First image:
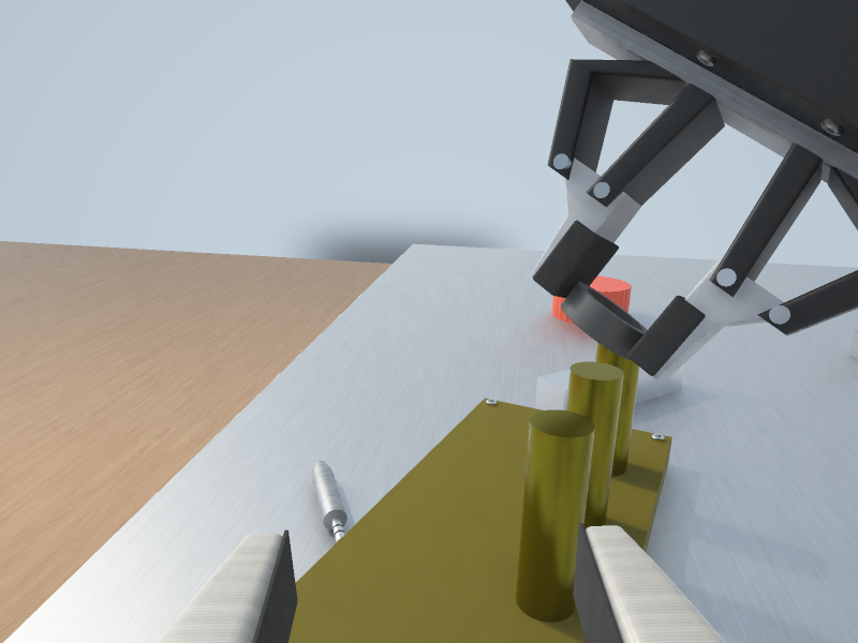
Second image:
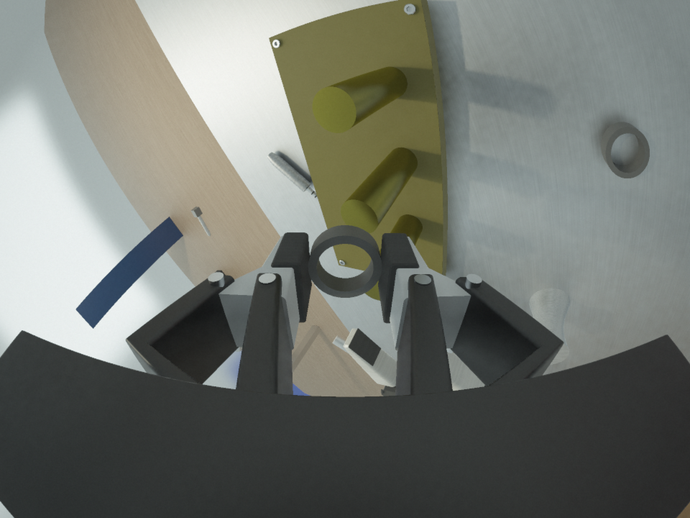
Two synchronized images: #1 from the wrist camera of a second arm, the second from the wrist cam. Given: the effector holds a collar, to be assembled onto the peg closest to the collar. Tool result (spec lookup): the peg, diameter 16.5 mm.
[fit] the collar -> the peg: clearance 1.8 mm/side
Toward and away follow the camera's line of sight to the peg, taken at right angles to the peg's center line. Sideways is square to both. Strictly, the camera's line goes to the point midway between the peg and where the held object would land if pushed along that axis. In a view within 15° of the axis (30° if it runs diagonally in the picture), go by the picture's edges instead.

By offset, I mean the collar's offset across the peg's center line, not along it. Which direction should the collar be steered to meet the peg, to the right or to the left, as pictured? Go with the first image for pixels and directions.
It should be steered to the right.
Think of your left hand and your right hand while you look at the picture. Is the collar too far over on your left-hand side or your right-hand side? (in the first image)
It's too far over on the left-hand side.
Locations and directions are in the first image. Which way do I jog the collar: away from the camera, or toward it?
away
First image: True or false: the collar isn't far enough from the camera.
True
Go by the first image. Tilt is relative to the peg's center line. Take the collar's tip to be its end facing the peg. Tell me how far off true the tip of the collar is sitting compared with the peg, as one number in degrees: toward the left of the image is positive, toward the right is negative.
32°
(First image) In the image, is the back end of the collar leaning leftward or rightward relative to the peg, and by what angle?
Rightward, 32°
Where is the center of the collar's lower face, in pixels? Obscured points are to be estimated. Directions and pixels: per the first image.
(596, 332)
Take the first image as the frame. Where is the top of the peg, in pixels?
(596, 370)
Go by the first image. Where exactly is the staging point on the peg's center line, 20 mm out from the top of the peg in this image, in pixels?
(603, 309)
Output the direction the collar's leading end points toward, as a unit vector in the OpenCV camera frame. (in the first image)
[-0.55, 0.78, 0.29]
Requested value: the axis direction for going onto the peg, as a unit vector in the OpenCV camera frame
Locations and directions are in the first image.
[-0.03, 0.96, 0.28]
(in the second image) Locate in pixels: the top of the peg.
(358, 217)
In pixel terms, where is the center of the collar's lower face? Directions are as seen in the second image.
(345, 256)
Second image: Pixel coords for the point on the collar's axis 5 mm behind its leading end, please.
(345, 263)
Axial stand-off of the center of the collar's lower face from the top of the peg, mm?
15 mm
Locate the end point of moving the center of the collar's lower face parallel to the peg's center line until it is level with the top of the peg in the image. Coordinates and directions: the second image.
(362, 232)
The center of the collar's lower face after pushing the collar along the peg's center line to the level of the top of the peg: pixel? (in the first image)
(591, 378)
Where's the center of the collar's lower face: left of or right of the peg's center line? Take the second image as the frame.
right
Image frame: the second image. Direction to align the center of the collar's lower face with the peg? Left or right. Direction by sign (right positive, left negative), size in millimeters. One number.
-5
